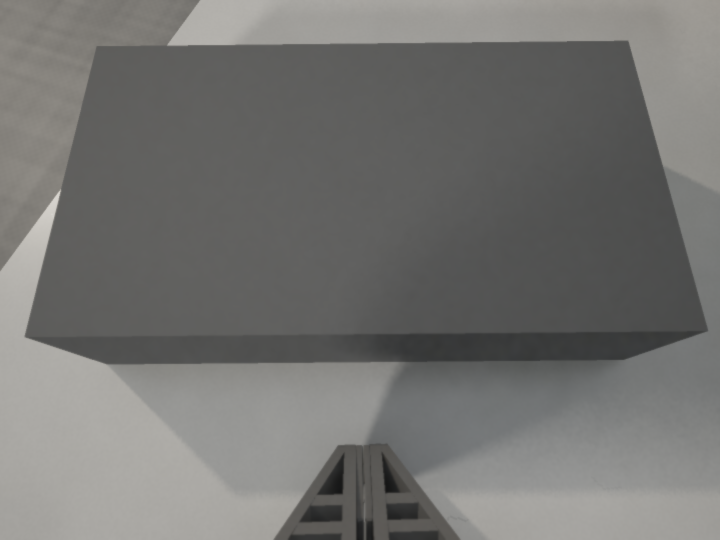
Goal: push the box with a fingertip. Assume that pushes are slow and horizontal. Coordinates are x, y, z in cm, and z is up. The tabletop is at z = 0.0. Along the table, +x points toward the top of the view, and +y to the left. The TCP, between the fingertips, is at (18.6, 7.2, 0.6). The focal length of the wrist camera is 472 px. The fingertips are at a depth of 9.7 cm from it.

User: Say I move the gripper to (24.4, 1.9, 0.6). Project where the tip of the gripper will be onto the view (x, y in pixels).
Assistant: (578, 217)

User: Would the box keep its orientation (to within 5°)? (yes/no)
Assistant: no
